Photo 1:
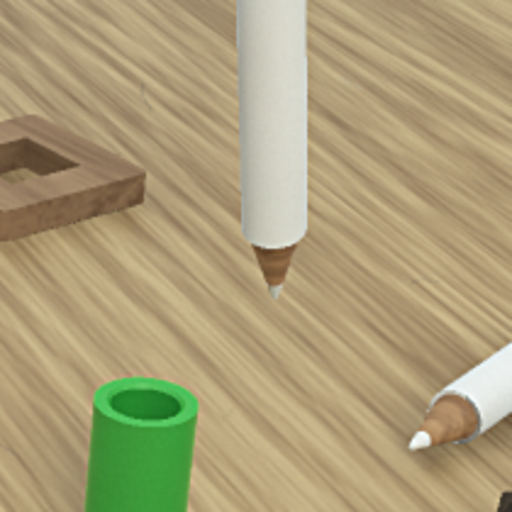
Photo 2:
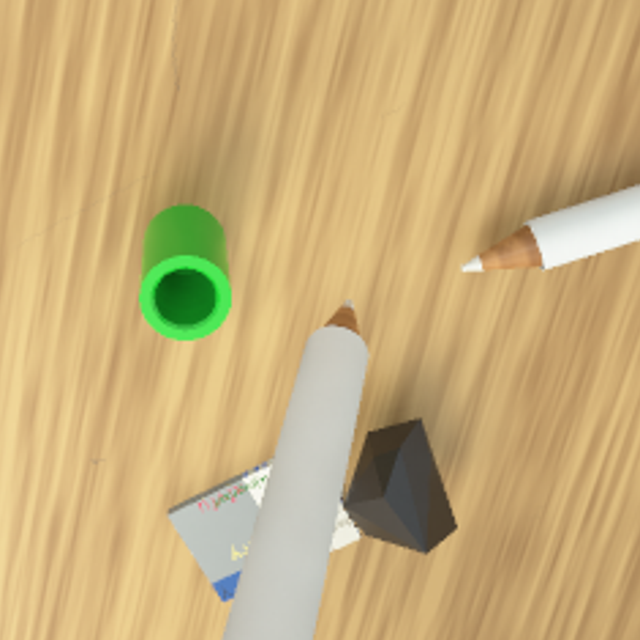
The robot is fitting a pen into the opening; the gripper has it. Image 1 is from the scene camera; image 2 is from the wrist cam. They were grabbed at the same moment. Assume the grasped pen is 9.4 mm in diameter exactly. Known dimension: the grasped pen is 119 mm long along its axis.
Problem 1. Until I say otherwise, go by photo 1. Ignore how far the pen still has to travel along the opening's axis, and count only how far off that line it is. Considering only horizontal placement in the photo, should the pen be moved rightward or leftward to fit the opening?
It should be moved leftward.
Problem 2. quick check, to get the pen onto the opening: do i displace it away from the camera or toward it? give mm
toward the camera, 19.6 mm
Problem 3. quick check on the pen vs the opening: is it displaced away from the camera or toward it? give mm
away from the camera, 19.6 mm
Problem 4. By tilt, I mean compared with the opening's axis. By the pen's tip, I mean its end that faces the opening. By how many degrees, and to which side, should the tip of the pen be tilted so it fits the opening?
6.1° to the left
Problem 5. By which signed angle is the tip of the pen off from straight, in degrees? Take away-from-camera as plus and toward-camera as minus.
+16.7°
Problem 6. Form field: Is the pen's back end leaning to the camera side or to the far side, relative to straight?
The back end leans 16.7° to the camera side.
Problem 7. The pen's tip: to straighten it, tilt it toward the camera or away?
Toward, by 16.7°.
